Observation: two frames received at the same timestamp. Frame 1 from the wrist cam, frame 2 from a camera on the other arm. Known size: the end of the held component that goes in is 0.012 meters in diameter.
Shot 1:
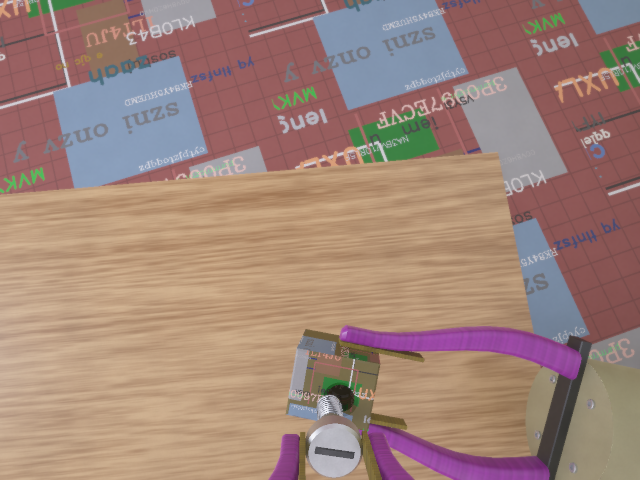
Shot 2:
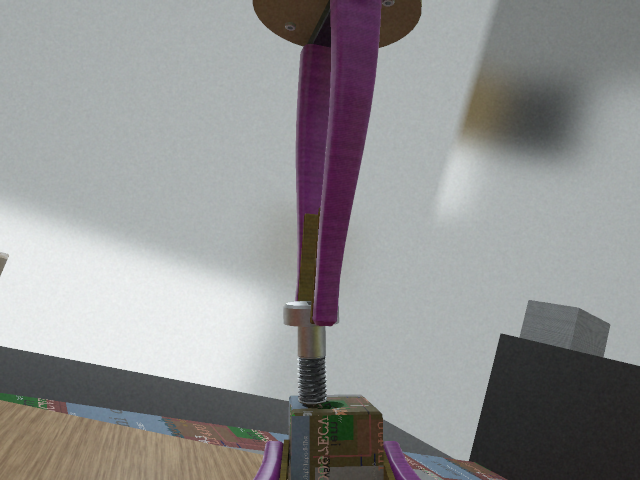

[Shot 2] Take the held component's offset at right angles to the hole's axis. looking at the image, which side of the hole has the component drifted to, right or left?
left

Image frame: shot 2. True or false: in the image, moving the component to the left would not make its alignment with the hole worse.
False

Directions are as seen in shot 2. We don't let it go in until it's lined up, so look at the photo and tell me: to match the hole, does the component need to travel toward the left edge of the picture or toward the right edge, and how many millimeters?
Toward the right edge, 4.3 mm

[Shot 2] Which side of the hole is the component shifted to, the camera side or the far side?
The far side, 4.5 mm.

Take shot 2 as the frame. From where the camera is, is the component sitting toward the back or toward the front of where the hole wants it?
back

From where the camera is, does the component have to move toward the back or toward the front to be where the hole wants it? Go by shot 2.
front

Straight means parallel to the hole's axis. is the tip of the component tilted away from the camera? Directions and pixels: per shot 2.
yes

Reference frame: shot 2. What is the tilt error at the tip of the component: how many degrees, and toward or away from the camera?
7° away from the camera

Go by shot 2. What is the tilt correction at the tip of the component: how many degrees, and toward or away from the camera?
7° toward the camera
